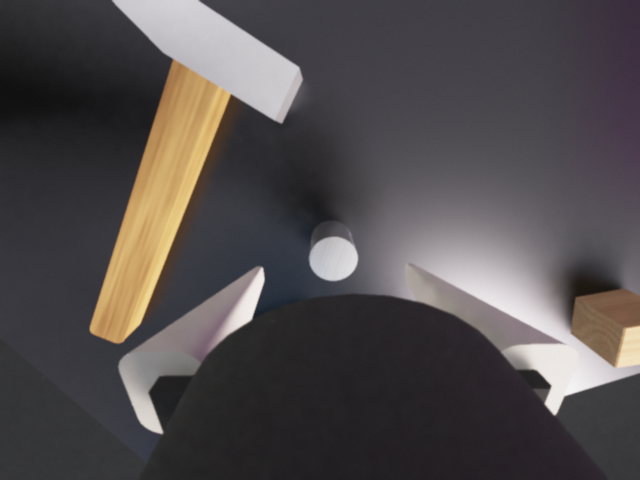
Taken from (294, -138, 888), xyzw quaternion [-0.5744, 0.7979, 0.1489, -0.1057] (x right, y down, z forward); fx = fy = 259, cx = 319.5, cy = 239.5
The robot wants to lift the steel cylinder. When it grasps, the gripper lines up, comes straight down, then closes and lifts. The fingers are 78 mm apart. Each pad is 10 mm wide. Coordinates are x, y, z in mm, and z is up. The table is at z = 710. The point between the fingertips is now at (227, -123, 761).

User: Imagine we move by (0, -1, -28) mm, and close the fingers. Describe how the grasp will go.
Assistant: It's held firmly, and lifts cleanly.

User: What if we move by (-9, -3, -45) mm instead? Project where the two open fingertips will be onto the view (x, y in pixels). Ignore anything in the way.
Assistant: (285, 253) and (393, 250)

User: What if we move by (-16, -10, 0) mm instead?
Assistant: (290, 292) and (428, 289)

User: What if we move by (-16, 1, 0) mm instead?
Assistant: (273, 298) and (409, 295)
